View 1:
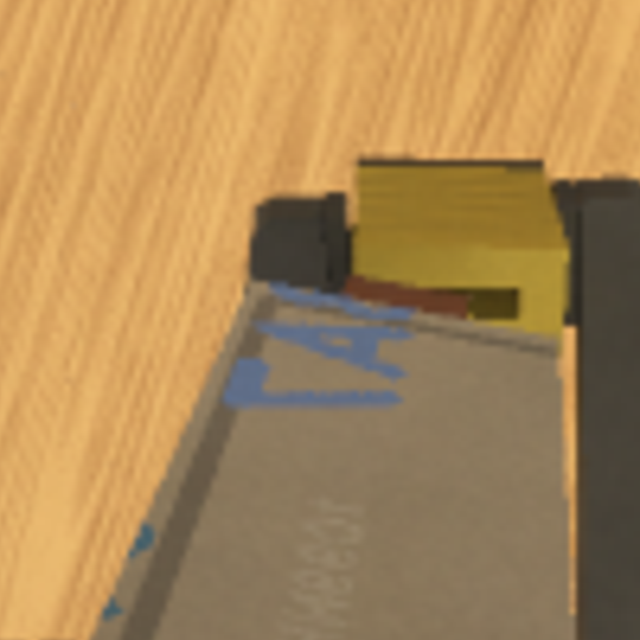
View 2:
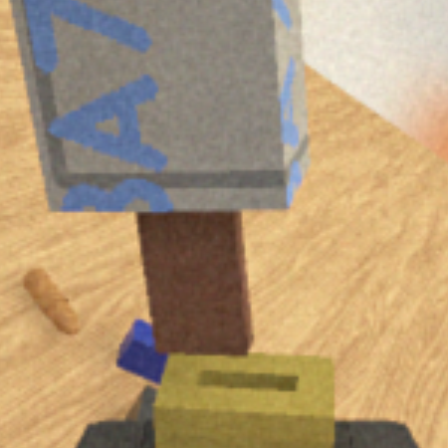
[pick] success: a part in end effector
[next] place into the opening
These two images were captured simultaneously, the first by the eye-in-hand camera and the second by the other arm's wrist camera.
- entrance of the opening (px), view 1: (460, 303)
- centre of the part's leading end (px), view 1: (406, 298)
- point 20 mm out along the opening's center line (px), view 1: (474, 404)
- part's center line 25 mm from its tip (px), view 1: (385, 413)
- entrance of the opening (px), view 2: (247, 380)
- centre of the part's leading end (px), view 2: (204, 349)
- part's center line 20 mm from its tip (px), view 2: (185, 189)
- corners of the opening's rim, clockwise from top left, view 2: (200, 369), (298, 375), (297, 391), (196, 385)
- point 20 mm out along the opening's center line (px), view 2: (249, 226)
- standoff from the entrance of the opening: 3 mm
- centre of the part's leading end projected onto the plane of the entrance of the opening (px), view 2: (205, 369)
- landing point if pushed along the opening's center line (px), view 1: (405, 285)
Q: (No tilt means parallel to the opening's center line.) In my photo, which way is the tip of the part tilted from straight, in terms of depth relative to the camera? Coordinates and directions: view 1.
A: Away from the camera
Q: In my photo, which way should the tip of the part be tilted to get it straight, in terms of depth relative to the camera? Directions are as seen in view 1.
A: Toward the camera
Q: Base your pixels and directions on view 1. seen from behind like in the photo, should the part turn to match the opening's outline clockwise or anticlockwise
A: anticlockwise
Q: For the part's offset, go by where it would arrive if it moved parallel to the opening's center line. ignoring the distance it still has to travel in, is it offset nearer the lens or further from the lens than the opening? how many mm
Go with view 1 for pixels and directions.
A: nearer the lens, 2 mm
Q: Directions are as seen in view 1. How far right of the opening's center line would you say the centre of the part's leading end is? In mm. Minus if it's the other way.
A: -5
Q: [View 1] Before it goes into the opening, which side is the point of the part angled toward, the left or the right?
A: It's angled toward the right.
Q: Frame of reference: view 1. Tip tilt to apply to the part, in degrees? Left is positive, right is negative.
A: +5.4°
